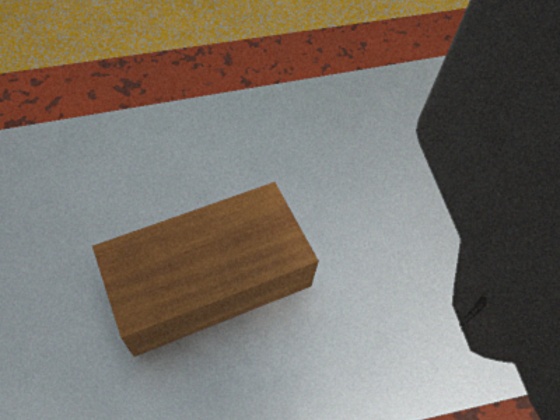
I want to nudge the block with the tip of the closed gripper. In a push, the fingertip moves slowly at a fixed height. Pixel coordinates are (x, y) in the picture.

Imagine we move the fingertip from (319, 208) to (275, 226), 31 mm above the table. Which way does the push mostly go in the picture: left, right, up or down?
left

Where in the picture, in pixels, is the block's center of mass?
(206, 267)

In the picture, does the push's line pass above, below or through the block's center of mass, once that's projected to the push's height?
Through it

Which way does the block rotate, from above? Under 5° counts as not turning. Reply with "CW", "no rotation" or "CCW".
no rotation
